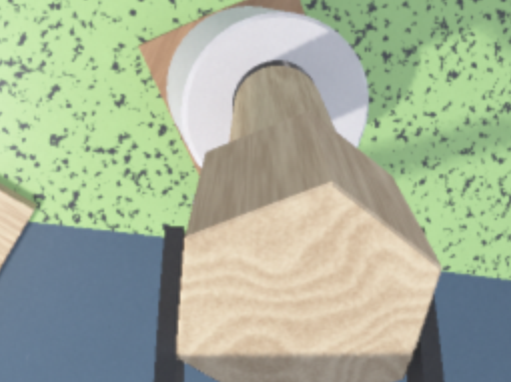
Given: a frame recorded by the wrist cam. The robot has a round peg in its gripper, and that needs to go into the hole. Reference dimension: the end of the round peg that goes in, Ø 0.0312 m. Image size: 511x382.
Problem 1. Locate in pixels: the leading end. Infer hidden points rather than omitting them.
(278, 107)
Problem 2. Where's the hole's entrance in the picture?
(275, 103)
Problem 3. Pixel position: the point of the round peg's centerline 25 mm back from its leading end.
(280, 126)
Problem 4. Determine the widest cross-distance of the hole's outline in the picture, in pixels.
88
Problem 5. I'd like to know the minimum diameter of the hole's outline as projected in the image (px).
83
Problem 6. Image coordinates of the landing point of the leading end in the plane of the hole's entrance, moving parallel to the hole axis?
(273, 103)
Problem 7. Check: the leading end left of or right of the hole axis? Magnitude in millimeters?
1.1 mm left
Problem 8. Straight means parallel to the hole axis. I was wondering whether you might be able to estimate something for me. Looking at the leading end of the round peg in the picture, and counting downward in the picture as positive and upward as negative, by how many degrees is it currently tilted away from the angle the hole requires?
-2°
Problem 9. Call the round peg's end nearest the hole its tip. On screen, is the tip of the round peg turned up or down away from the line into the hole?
up
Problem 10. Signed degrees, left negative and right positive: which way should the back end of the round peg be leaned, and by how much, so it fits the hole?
+14°
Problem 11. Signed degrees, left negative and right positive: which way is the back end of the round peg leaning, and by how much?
-14°
